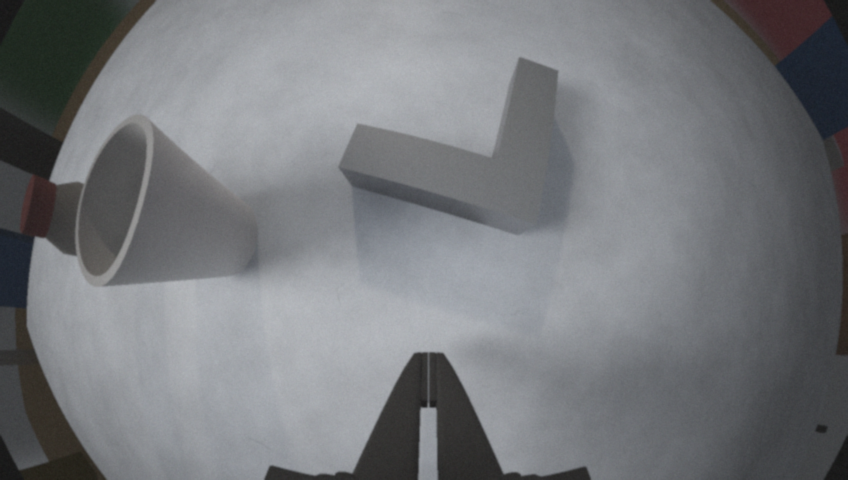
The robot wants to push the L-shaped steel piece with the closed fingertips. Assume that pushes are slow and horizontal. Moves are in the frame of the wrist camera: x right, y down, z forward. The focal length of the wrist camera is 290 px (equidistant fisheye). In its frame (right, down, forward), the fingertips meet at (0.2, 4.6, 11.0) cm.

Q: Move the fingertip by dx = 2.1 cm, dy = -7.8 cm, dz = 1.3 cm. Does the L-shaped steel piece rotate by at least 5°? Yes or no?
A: No

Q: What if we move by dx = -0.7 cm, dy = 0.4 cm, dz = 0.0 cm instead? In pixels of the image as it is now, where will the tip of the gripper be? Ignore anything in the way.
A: (410, 363)
